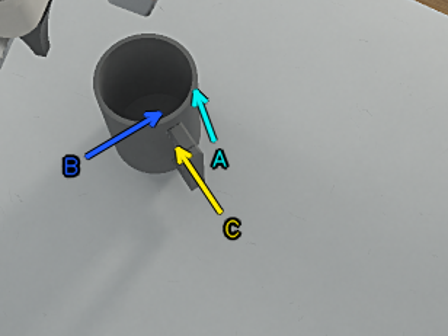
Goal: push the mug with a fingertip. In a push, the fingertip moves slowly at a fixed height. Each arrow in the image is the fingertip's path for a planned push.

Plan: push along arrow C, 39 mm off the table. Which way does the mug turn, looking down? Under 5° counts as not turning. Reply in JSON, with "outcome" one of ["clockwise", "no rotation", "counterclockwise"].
{"outcome": "no rotation"}
